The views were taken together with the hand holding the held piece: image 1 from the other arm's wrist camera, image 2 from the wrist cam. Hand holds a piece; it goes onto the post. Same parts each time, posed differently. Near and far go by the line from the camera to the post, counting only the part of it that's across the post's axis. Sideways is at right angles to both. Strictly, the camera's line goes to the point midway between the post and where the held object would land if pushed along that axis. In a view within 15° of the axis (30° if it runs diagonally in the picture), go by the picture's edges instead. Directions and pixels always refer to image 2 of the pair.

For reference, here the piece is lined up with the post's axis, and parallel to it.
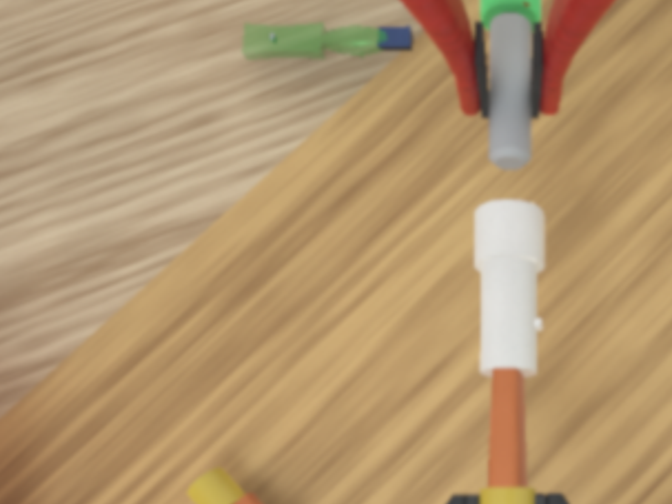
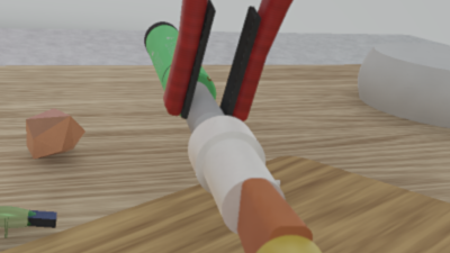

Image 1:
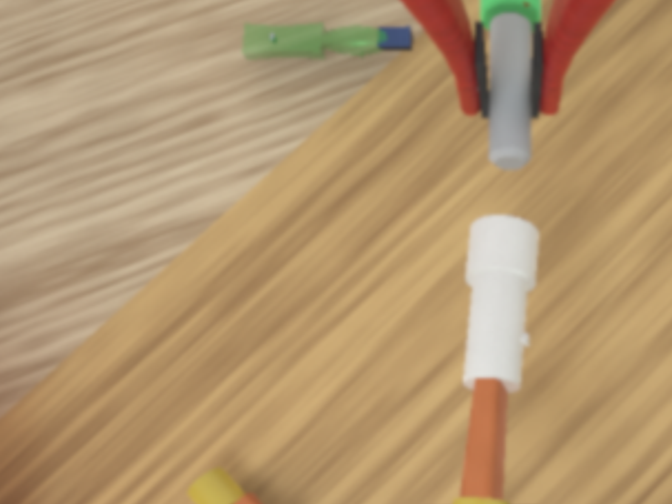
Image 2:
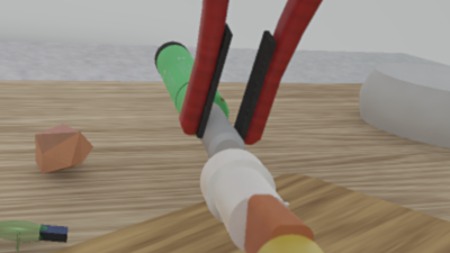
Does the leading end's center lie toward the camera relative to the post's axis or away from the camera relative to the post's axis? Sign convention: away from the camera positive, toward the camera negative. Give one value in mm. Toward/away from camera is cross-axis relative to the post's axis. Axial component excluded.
1.0
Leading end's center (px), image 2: x=232, y=180
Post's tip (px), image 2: x=227, y=152

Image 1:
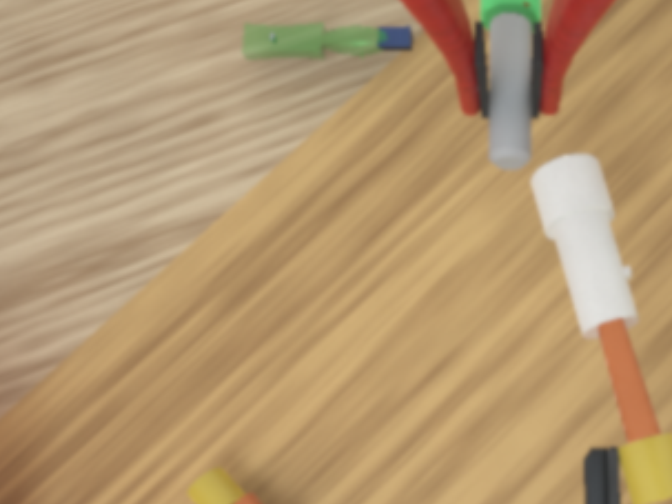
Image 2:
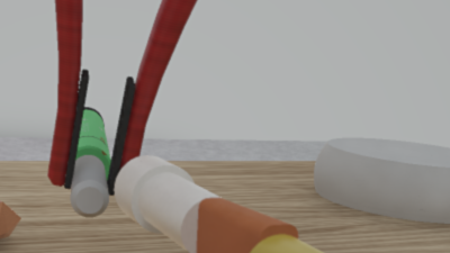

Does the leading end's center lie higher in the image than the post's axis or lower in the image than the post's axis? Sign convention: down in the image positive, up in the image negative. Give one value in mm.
-3.9
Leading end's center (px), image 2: x=145, y=187
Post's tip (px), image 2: x=89, y=200

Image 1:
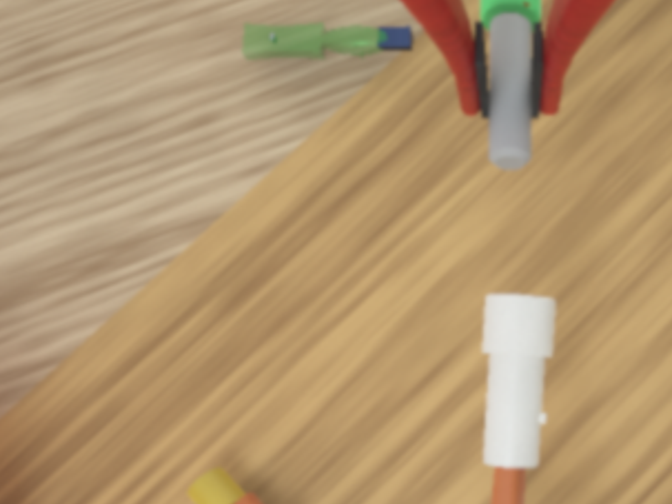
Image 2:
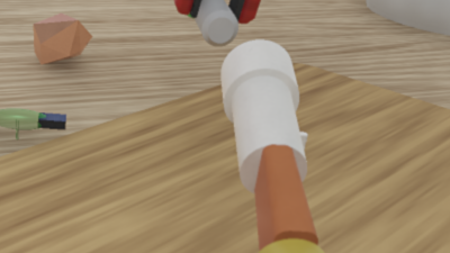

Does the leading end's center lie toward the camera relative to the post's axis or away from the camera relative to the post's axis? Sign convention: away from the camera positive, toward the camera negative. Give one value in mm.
1.4
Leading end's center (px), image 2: x=256, y=71
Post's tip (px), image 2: x=221, y=30
